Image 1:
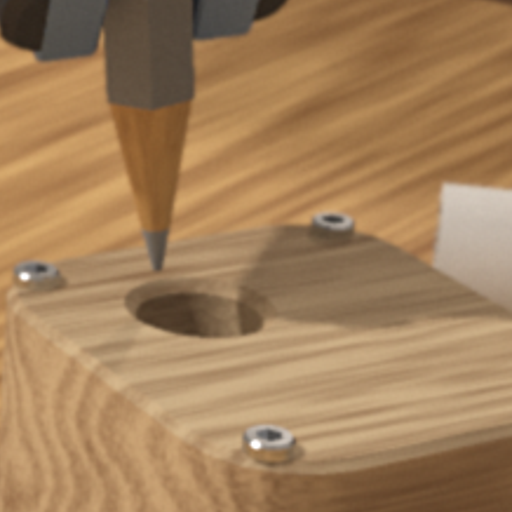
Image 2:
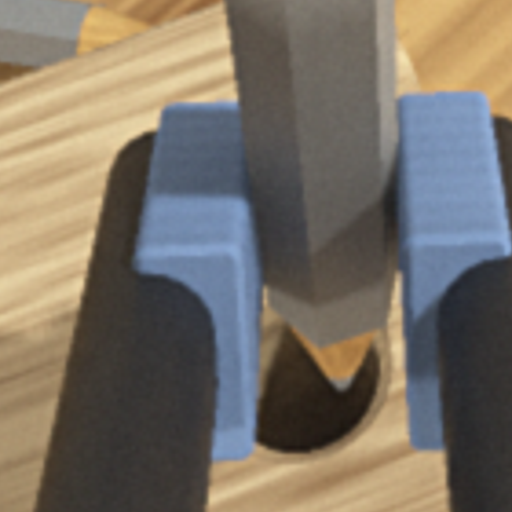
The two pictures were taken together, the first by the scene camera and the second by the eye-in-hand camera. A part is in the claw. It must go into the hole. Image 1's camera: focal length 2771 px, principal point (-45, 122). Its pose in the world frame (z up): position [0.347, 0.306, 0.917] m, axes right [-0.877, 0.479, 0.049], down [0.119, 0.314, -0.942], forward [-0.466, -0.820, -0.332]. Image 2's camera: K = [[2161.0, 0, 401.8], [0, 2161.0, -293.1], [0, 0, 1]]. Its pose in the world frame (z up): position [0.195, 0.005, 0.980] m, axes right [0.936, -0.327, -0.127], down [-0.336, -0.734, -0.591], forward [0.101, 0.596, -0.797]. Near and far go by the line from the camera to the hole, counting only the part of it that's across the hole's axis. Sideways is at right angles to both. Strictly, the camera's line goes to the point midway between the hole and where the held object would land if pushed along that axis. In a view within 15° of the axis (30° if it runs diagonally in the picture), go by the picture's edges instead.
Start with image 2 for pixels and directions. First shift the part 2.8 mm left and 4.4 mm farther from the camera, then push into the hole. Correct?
No. Tilt the part's top 7° left, pivoting on its bottom. Then make that move, and slide it straight in.
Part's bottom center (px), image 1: (157, 269)
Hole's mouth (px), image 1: (200, 307)
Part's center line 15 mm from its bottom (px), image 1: (152, 142)
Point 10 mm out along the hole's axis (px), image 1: (207, 221)
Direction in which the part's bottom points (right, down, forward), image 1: [0.06, 0.92, 0.38]
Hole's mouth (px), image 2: (297, 367)
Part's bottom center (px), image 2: (341, 383)
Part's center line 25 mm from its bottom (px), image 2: (332, 260)
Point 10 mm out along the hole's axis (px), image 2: (277, 325)
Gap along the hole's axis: 3.4 mm
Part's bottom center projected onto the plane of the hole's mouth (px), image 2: (347, 397)
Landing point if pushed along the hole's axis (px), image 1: (155, 297)
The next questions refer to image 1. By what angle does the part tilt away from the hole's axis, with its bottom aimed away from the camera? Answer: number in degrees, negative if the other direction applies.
3
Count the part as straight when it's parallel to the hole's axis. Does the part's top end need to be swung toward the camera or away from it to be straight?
The top end needs to be swung away from the camera.
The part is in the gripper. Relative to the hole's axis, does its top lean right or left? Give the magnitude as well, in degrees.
6° left
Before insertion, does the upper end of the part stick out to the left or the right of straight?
left
